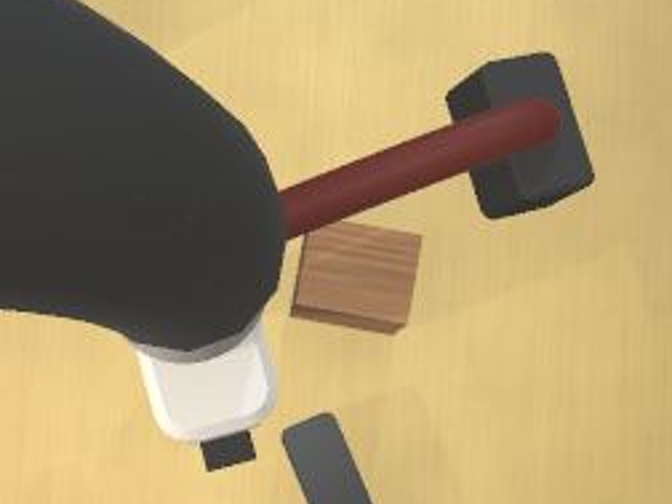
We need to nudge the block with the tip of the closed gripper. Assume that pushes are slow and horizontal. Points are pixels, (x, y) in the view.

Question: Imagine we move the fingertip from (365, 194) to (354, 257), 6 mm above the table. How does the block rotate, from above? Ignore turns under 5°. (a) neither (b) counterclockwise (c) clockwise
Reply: a

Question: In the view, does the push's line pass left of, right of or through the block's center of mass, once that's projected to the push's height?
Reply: Through it
